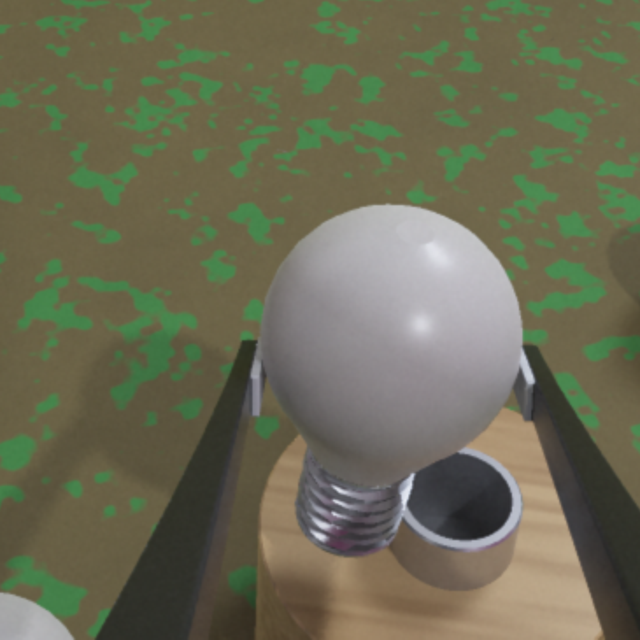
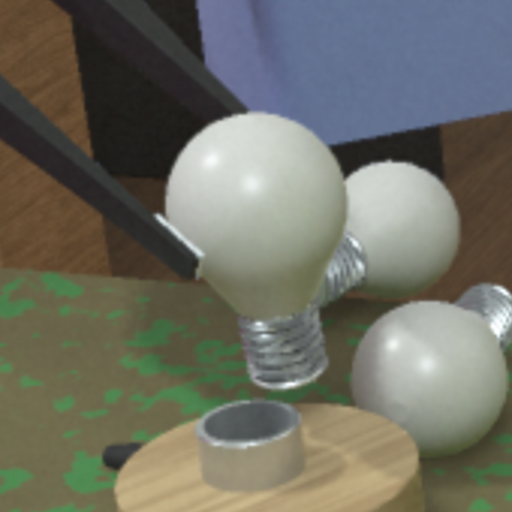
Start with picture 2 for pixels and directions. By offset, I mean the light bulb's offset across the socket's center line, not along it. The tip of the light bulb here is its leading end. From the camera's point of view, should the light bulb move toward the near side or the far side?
Toward the near side.
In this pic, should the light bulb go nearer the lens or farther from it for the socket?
Nearer
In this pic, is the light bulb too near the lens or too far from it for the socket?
Too far
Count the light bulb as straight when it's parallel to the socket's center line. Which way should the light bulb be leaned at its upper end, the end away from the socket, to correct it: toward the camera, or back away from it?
Back away from it
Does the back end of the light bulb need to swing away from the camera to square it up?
Yes
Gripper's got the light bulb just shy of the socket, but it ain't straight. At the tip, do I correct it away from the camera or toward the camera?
Toward
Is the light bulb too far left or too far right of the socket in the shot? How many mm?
Right, 10 mm
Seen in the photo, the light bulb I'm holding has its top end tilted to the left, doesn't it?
Yes
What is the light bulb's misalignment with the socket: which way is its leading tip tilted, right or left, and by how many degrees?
Right, 3.2 degrees
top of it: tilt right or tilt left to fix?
right
